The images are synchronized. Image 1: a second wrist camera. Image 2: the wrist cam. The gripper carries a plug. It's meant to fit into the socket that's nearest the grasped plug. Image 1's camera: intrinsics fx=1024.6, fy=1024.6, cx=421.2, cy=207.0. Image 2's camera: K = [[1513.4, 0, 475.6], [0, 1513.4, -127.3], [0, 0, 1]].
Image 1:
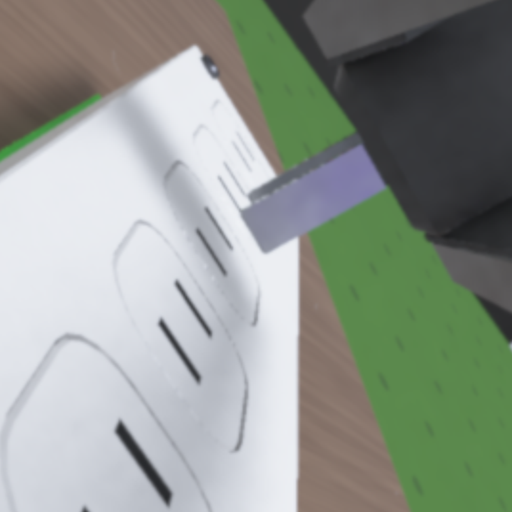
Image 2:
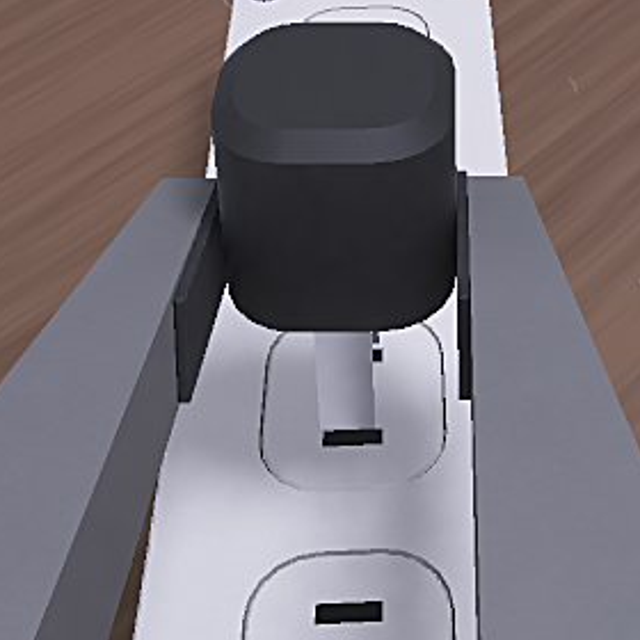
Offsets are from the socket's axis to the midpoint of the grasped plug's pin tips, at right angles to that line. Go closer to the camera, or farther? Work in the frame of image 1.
Farther.

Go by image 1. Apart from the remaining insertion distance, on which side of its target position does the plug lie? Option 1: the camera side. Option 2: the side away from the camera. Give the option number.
1

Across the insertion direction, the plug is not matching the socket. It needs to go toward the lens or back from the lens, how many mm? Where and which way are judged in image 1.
Back from the lens, 3.5 mm.

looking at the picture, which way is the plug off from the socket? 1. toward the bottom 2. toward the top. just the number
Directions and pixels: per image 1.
1
